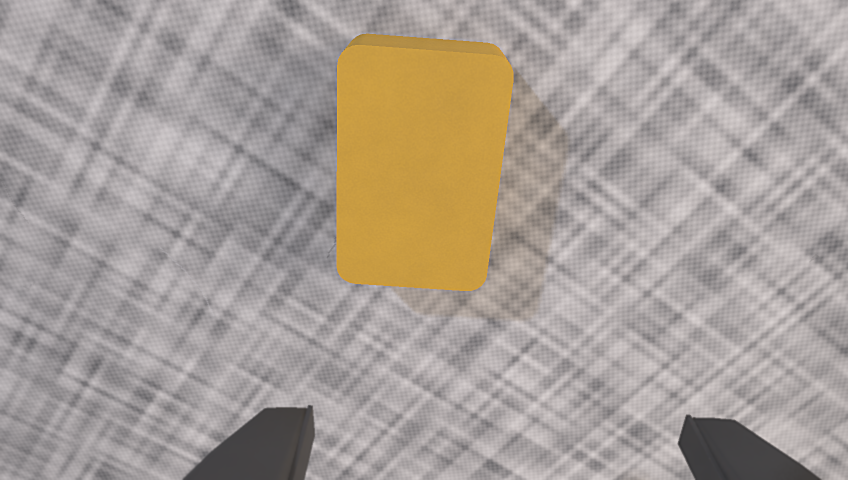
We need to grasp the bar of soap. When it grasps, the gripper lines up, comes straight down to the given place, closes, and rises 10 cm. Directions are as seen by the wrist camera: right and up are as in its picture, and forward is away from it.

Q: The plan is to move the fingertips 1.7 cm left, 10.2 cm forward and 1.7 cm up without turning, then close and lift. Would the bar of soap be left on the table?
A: Yes
